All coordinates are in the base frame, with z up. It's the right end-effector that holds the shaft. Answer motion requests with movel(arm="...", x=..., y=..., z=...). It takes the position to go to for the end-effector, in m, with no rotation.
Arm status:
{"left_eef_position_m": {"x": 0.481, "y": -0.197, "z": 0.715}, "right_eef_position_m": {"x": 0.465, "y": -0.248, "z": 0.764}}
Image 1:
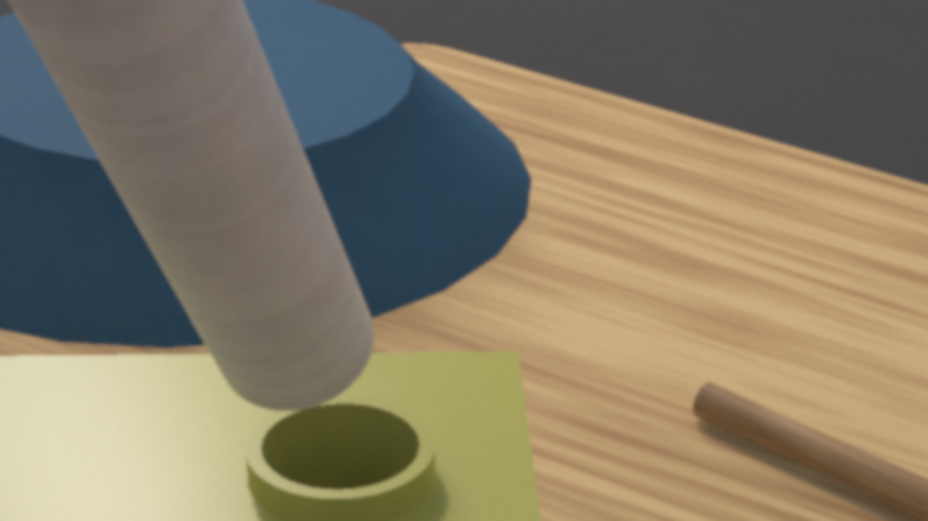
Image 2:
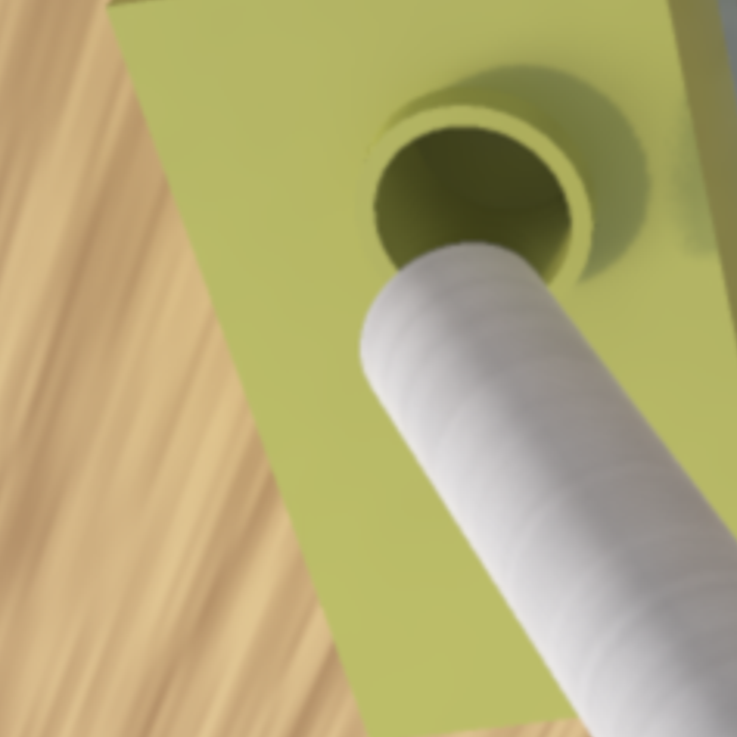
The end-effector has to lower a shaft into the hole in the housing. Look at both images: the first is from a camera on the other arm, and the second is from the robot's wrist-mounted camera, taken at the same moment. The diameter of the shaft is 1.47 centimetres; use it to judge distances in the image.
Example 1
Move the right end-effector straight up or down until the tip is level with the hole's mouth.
movel(arm="right", x=0.465, y=-0.248, z=0.753)

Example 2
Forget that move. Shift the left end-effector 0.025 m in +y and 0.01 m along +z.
movel(arm="left", x=0.481, y=-0.172, z=0.725)
